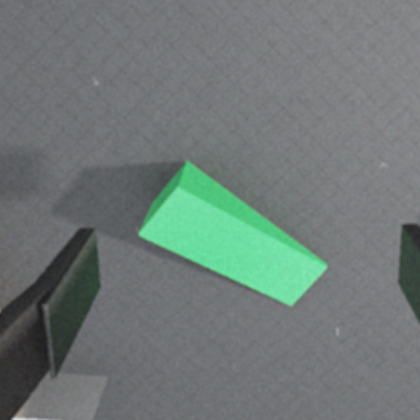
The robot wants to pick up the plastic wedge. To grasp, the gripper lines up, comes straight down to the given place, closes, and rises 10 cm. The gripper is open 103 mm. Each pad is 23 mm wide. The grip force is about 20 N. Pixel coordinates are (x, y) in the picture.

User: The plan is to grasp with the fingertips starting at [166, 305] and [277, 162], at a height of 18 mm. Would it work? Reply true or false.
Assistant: true
